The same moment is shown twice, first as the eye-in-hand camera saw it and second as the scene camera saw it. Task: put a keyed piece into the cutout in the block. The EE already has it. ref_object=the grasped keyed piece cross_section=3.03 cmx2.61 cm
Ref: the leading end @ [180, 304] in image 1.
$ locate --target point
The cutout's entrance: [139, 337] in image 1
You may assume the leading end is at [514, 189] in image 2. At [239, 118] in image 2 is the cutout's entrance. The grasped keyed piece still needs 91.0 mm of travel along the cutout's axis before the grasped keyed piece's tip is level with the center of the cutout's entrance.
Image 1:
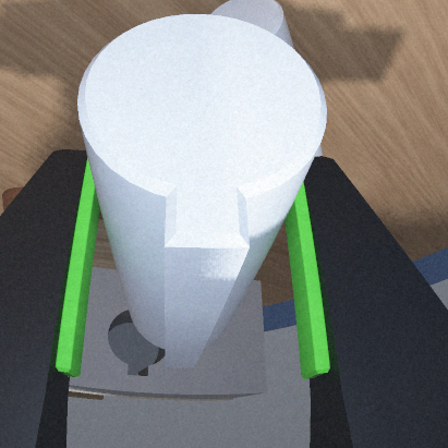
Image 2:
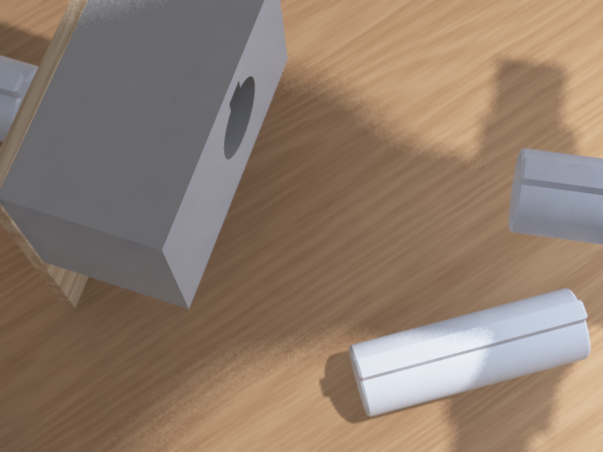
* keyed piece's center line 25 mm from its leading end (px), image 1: [184, 273]

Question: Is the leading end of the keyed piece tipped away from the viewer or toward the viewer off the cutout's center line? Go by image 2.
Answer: toward

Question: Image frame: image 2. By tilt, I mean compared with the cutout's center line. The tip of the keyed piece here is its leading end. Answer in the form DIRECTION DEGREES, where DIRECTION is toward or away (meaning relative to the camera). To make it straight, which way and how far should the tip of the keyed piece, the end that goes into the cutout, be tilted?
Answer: away 4.9
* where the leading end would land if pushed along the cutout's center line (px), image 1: [138, 350]
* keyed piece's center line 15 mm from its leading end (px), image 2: [563, 196]
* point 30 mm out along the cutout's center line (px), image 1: [149, 325]
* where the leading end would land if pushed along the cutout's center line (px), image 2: [238, 108]

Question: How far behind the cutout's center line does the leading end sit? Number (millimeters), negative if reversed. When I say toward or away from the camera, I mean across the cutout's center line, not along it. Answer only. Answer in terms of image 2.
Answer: -5.6

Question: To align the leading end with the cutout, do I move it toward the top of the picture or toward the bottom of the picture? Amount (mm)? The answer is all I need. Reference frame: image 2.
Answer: 2.8 mm down

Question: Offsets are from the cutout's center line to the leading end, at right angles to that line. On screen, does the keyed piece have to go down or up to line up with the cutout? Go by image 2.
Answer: Down

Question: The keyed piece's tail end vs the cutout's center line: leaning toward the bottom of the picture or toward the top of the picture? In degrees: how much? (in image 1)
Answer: 1.1° up
